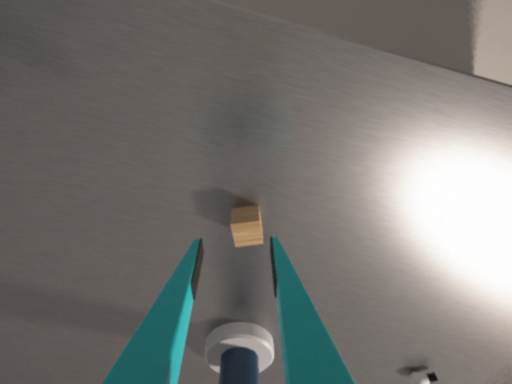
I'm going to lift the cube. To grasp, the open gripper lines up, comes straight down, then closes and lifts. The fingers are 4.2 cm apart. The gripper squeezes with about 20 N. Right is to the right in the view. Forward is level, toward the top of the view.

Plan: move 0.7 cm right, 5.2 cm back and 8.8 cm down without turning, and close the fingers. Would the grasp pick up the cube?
Yes.
